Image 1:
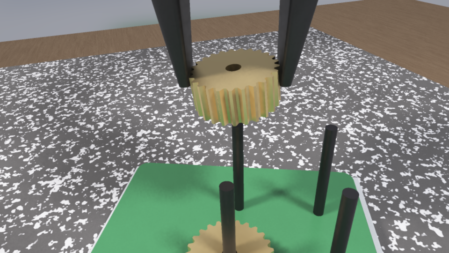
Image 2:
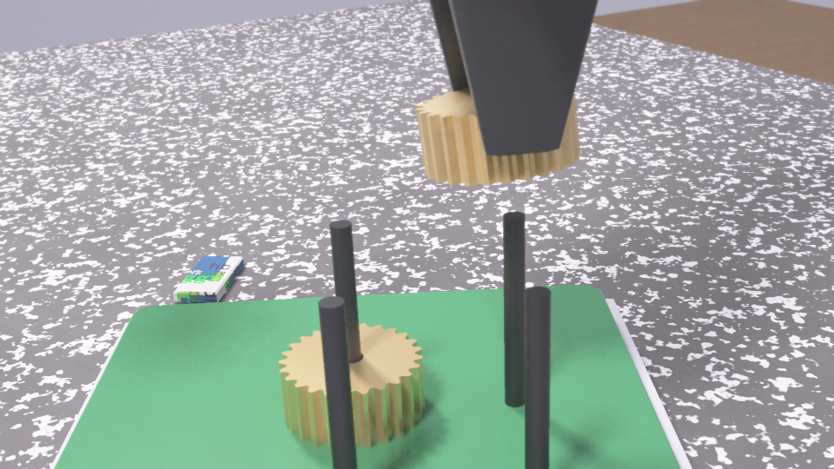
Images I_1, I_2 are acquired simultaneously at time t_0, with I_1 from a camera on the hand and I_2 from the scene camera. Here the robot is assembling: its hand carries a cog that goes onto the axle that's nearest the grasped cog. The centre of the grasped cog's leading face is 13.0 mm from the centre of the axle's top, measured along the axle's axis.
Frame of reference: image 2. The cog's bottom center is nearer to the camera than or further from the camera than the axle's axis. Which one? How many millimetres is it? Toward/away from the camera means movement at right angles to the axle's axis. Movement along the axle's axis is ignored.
Nearer, 1 mm
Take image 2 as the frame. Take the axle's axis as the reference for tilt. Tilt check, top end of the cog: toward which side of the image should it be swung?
Right
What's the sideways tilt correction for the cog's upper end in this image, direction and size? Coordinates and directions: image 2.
Right, 6°
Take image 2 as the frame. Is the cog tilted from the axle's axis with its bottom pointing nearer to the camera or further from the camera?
Nearer
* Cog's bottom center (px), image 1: (237,100)
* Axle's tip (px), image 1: (237,124)
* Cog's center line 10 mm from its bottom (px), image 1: (234,78)
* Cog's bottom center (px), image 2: (502,162)
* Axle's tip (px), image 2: (514,215)
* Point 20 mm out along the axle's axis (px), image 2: (513,131)
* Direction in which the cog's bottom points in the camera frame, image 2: [0.14, 0.94, 0.31]
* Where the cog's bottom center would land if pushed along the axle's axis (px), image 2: (502,216)
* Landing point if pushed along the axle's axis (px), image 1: (237,127)
